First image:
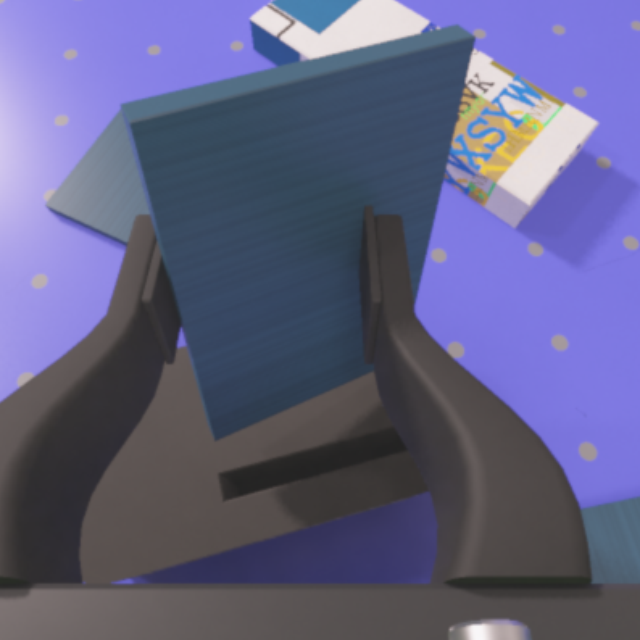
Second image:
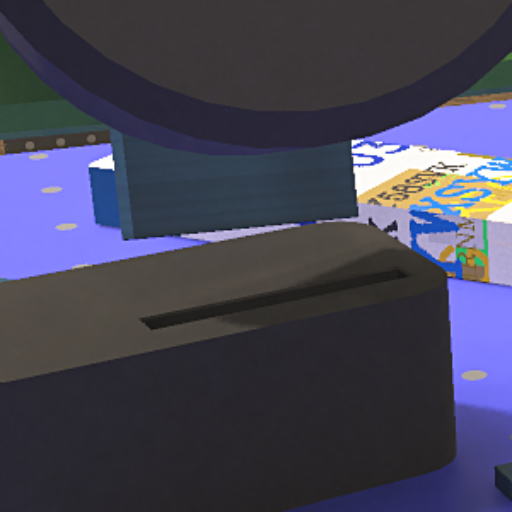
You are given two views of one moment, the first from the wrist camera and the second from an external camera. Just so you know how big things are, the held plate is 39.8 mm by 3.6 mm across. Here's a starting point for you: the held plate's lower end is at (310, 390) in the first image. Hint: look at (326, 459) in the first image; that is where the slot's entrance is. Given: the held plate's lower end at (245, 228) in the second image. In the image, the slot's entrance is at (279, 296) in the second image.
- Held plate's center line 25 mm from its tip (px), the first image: (311, 309)
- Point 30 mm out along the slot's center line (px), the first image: (330, 434)
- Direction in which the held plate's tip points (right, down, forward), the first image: [-0.01, 0.66, 0.75]
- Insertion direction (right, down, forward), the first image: [-0.01, 0.41, 0.91]
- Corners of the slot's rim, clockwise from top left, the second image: (141, 318), (397, 266), (410, 275), (152, 329)
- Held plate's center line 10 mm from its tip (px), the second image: (238, 163)
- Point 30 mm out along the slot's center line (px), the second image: (262, 102)
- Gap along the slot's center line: 7 mm
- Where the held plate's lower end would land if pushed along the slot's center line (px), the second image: (249, 273)
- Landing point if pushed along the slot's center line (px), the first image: (310, 399)
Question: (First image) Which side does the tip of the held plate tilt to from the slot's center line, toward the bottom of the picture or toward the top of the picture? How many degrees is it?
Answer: 17° down
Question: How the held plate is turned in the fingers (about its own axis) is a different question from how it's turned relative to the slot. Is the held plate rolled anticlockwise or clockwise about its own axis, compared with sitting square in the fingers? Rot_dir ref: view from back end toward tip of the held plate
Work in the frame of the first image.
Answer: Anticlockwise
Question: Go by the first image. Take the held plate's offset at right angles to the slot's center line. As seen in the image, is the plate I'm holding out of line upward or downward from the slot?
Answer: upward
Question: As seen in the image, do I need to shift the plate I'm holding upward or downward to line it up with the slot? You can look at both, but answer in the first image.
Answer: downward
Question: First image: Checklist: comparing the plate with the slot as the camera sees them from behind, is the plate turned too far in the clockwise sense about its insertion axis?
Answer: No
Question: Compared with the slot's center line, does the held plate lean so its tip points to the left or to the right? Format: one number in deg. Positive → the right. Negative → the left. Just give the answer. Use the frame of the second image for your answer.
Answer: 1
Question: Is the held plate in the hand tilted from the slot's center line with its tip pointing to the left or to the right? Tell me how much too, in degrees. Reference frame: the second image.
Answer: 1° right
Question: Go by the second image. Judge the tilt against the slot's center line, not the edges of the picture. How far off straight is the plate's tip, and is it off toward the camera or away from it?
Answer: 17°, toward the camera
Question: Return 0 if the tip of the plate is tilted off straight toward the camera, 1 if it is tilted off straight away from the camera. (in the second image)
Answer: 0
